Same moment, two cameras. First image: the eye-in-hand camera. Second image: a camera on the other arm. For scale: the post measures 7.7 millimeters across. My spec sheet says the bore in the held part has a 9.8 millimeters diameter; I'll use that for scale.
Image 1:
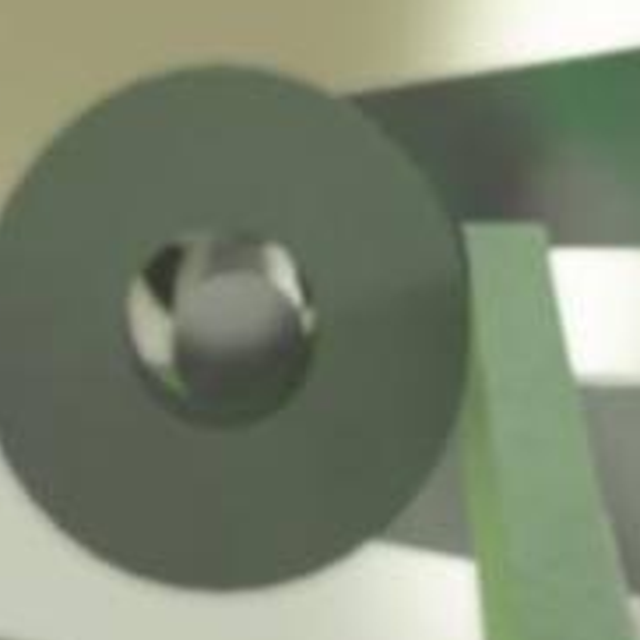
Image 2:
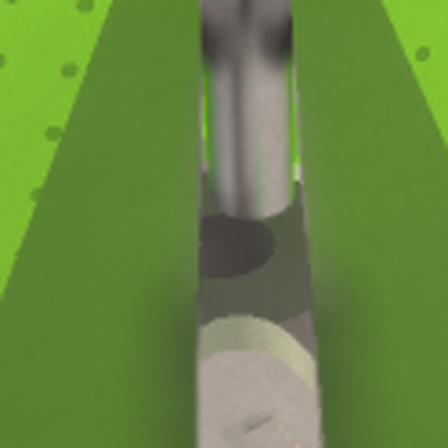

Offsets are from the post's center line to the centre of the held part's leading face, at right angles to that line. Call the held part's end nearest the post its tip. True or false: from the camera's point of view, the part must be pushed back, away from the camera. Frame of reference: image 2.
False
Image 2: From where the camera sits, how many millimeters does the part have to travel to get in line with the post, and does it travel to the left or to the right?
2.8 mm, to the right
